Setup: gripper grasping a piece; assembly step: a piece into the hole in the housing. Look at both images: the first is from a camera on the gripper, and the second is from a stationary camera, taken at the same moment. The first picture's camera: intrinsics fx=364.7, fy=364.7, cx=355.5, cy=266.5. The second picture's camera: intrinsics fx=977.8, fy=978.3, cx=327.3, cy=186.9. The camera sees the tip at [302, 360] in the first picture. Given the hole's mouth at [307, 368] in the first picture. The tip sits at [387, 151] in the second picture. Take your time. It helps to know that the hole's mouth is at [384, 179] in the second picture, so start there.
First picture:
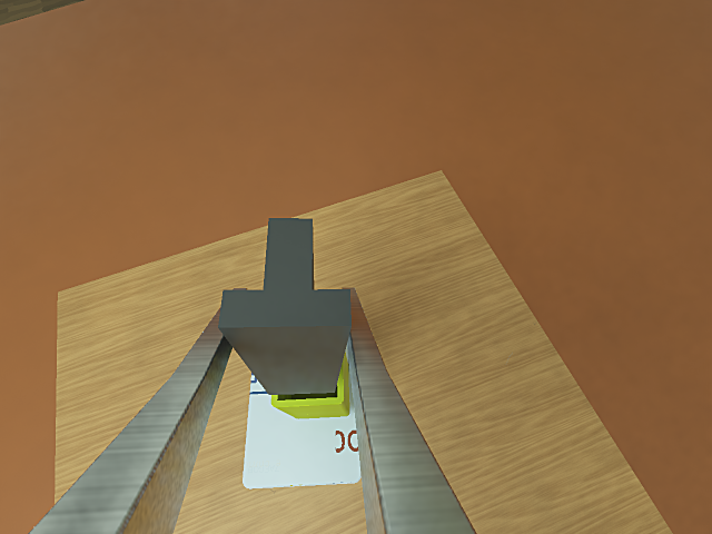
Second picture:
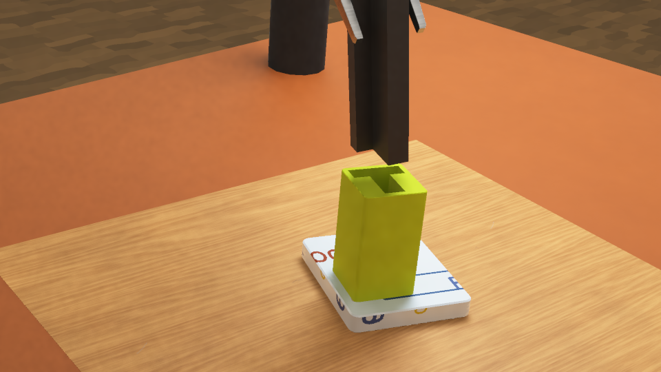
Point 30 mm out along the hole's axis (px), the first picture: [298, 355]
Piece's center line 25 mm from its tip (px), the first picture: [300, 348]
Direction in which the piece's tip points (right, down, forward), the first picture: [-0.09, 0.47, 0.88]
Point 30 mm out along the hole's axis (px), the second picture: [389, 134]
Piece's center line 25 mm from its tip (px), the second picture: [386, 113]
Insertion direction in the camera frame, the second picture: [-0.08, 0.89, 0.44]
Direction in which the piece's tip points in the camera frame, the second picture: [0.04, 0.87, 0.48]
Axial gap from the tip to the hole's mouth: 18.6 mm
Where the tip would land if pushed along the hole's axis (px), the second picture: [383, 179]
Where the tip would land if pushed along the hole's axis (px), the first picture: [307, 368]
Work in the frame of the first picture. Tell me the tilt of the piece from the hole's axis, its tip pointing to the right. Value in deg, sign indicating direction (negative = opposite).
-7
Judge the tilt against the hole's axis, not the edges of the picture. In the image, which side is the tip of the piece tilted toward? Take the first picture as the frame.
Left
